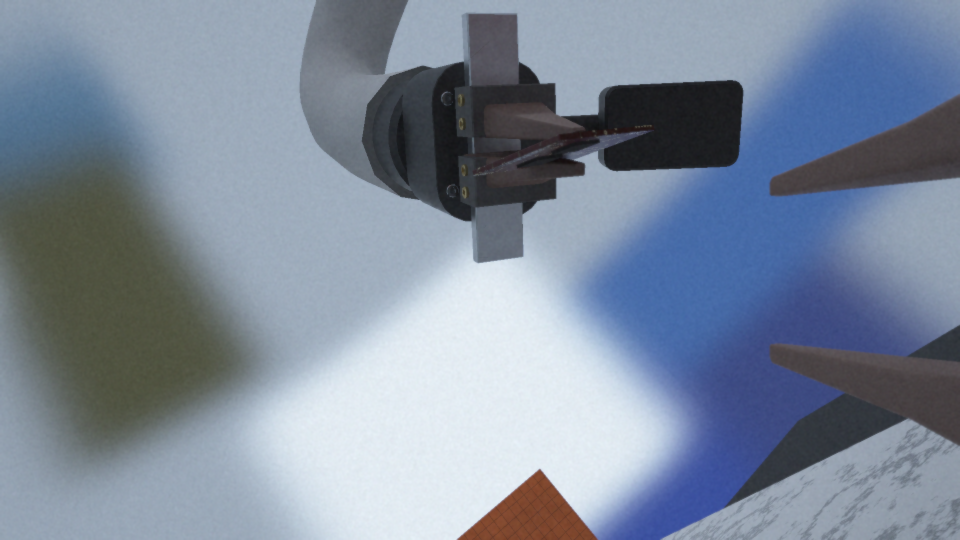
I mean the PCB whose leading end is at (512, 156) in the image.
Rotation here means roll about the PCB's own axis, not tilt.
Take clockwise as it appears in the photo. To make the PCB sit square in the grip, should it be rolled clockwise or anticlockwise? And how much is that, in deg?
clockwise, 18°

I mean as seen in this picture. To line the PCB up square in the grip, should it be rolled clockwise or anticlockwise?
clockwise
